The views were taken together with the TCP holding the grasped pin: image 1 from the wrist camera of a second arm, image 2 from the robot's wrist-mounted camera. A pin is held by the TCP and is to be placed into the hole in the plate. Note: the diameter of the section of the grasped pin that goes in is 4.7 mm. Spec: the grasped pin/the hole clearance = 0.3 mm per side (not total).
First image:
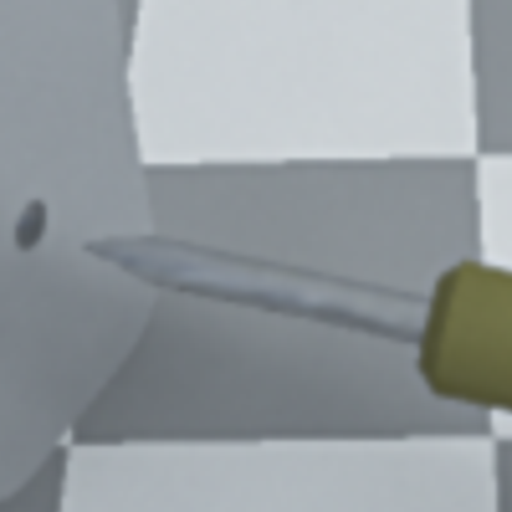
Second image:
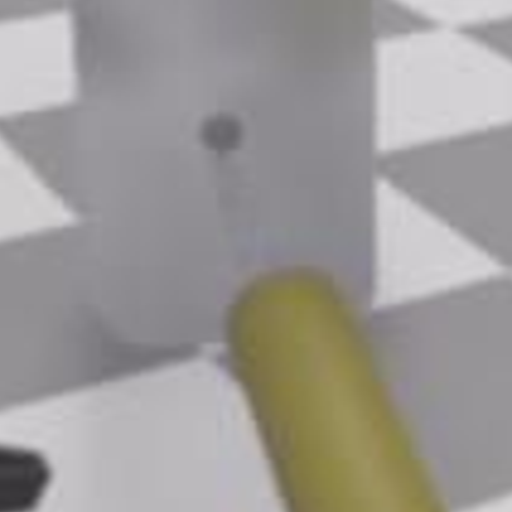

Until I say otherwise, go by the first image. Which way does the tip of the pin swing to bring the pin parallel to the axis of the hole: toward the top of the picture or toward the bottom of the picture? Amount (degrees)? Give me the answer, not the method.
up, 7°
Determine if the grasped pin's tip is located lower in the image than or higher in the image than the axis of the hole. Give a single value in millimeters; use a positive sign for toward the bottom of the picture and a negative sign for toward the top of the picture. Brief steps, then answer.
Tip at (84, 244), hole at (31, 225)
Gap along the axis ≈ 6.4 mm
Pushed straight in, it lands at (31, 225)
Its miss has a component of 0.4 px toward the bottom of the picture
Scale that way ≈ 10.09 px/mm
Offset = 0.4 / 10.09 = 0.0 mm
=> 0.0
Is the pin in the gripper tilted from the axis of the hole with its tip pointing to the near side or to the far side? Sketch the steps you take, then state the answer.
If it were straight, the pin would be seen about 61° from end-on
It's seen about 74° from end-on
Its back end leans 74 - 61 = 13° to the far side, so its tip points to the near side
=> near side
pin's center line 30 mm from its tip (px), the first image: (382, 311)
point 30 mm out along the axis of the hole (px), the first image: (295, 318)
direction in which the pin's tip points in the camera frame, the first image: [-0.97, -0.23, 0.10]
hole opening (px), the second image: (221, 134)
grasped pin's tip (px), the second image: (218, 154)
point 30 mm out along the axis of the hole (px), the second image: (209, 239)
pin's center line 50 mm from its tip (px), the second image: (316, 396)
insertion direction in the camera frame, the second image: [-0.06, -0.31, 0.95]
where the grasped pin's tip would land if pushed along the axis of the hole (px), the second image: (221, 134)
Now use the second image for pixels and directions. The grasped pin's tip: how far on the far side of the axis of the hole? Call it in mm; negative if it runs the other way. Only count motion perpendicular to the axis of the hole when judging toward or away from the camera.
0.0
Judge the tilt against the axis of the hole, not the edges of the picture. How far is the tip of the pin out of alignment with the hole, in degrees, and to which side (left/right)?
14 degrees, left
